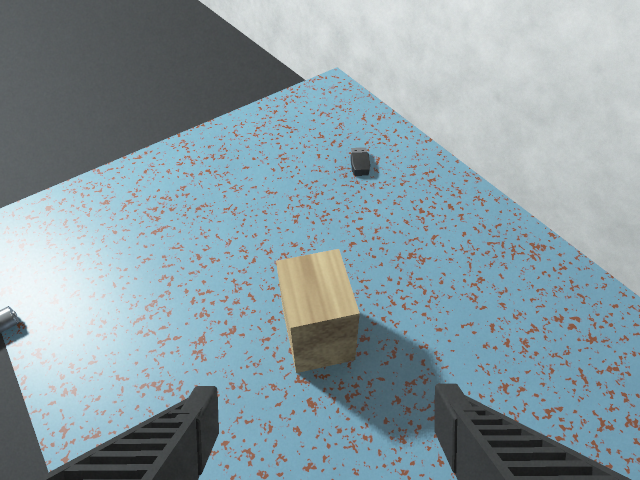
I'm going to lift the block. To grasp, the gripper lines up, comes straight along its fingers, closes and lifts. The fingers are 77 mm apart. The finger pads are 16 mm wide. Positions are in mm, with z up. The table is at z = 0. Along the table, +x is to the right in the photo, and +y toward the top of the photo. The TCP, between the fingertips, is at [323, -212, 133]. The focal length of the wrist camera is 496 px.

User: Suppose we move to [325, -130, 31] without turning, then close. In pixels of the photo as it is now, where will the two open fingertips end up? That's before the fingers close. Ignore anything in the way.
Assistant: [266, 337] and [390, 335]

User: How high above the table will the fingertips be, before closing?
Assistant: 31 mm

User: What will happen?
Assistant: It's held firmly, and lifts cleanly.

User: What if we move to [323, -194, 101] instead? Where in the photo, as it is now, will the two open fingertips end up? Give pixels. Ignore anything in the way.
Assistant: [236, 393] and [415, 392]

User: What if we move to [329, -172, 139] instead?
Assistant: [243, 304] and [436, 301]

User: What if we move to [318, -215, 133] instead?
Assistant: [201, 418] and [419, 416]

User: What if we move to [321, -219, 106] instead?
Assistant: [223, 451] and [420, 450]
